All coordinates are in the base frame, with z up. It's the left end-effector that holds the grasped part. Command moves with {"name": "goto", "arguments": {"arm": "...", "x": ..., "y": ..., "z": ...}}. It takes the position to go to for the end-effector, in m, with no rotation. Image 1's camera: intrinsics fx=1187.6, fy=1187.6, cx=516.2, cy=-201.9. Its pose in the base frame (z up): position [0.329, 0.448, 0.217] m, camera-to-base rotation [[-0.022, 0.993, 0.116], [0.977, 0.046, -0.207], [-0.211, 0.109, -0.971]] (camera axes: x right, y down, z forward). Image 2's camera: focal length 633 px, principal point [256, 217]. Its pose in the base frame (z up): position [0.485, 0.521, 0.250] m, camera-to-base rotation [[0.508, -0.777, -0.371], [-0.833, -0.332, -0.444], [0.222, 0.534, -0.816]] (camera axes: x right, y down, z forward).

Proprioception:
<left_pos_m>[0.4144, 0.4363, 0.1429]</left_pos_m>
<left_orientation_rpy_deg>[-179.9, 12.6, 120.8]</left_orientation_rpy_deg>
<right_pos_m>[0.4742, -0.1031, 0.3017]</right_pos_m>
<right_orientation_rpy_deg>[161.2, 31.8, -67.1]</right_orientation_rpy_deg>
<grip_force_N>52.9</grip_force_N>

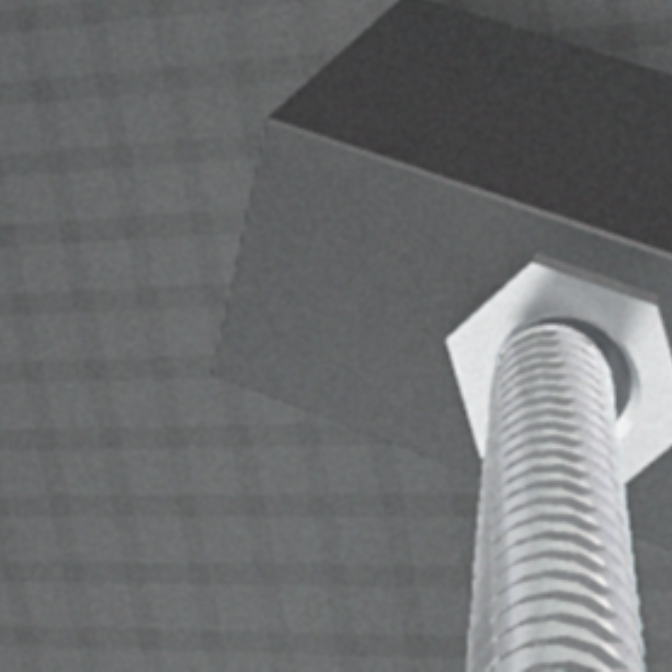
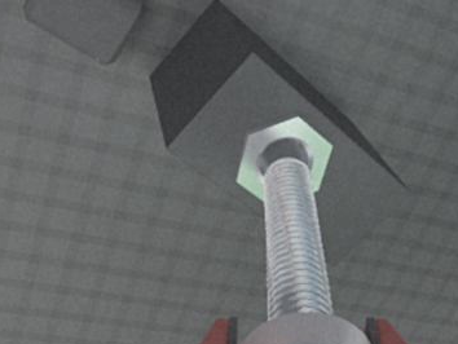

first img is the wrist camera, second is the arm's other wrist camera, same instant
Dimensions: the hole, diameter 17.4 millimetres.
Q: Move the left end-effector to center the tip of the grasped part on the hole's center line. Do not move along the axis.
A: {"name": "goto", "arguments": {"arm": "left", "x": 0.4170, "y": 0.4378, "z": 0.1429}}

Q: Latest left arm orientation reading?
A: [-179.9, 12.6, 120.8]
